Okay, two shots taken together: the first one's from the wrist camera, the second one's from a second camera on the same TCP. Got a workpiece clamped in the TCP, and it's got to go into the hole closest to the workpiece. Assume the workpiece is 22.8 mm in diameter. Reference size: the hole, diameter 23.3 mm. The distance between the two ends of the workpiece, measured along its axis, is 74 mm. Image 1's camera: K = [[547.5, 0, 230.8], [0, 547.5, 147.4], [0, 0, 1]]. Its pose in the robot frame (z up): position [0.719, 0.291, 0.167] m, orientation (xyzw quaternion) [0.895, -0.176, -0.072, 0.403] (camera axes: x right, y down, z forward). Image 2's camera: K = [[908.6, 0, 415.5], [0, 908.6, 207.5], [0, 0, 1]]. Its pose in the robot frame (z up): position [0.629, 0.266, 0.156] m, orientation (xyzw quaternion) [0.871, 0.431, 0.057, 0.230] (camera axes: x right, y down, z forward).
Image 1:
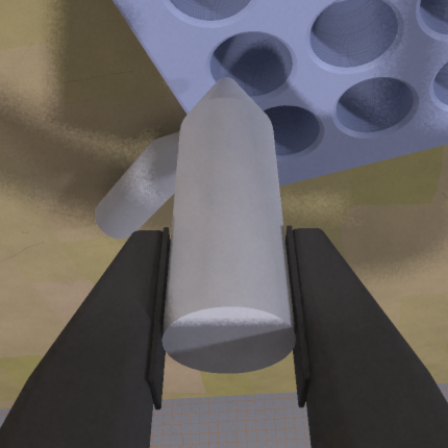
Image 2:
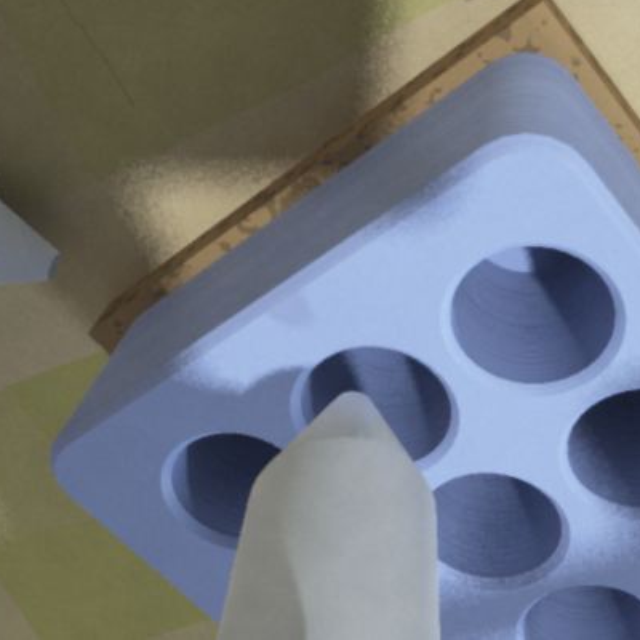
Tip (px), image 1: (226, 85)
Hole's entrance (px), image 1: (251, 69)
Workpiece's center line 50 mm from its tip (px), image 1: (227, 230)
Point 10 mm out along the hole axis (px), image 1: (252, 93)
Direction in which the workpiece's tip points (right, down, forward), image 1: [-0.01, -0.67, 0.74]
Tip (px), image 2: (353, 407)
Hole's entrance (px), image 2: (374, 414)
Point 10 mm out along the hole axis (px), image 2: (364, 460)
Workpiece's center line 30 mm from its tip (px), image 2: (336, 576)
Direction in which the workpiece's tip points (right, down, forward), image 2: [0.00, -0.43, 0.90]
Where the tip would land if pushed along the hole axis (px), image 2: (360, 377)
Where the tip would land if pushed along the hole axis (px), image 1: (225, 69)
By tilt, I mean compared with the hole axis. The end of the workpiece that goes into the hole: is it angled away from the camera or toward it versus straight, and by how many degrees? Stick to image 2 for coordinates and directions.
Away from the camera, 3°
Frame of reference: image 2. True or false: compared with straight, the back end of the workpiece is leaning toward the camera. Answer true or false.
true
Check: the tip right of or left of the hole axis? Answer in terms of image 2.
Left
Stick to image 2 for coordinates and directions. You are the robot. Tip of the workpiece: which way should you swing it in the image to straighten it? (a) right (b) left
a
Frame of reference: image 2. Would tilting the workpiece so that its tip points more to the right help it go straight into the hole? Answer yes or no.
yes
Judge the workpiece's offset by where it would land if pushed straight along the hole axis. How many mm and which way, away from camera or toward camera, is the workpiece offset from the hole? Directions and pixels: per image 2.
6.3 mm toward the camera.
